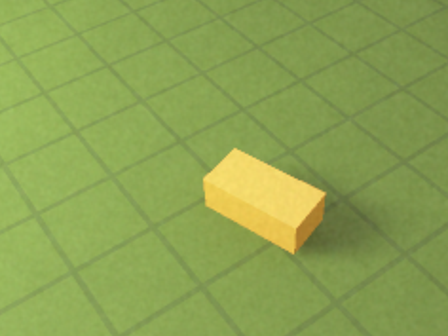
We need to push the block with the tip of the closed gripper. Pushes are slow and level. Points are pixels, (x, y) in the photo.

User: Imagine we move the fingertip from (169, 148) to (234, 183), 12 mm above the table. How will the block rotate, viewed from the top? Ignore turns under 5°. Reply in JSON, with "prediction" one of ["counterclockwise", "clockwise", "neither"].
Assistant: {"prediction": "neither"}
